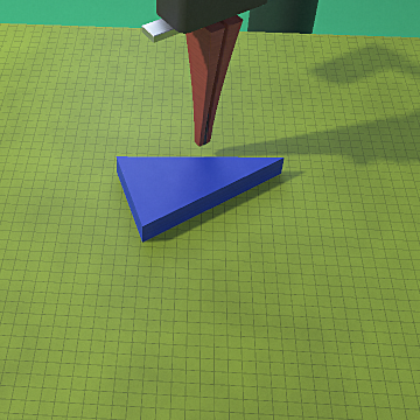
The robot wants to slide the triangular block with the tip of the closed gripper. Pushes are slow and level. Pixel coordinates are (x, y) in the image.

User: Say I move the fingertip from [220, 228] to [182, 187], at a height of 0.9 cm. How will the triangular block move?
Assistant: It slides along with almost no turn.
